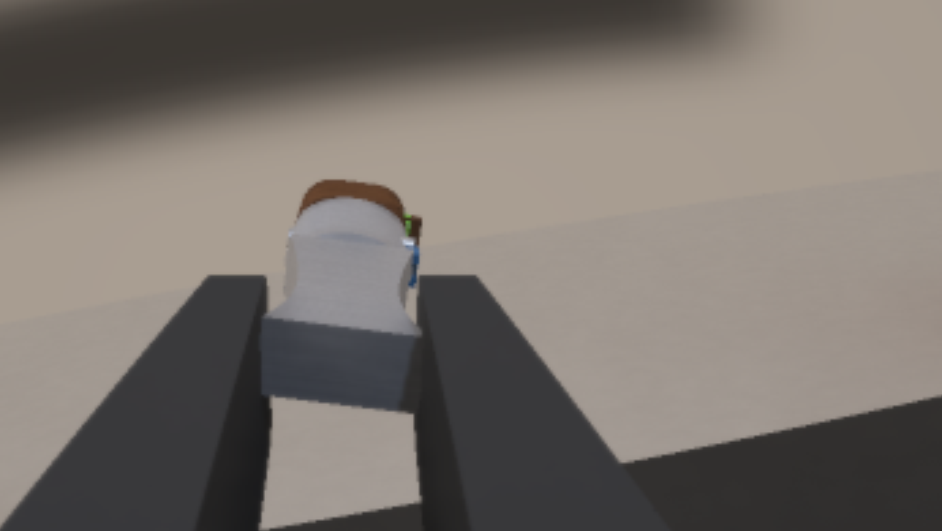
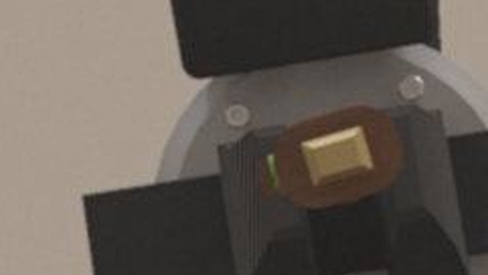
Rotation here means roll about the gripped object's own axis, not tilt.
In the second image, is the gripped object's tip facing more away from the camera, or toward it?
Toward

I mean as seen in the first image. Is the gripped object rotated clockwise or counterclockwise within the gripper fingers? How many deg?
Clockwise, 7 degrees

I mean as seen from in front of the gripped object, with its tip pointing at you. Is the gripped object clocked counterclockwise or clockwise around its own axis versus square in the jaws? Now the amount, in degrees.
Counterclockwise, 7 degrees

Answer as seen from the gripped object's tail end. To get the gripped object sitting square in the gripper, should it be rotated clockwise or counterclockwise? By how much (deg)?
Counterclockwise, 7 degrees
